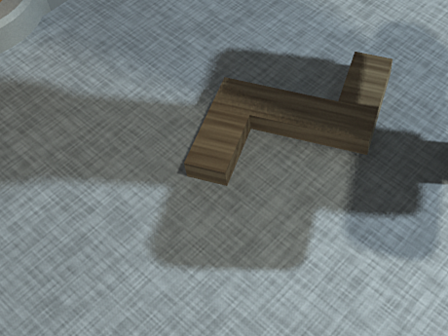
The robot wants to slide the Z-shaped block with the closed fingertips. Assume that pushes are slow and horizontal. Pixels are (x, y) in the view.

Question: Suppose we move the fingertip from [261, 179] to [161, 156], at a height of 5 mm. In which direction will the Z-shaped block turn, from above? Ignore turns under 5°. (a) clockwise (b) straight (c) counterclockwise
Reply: a
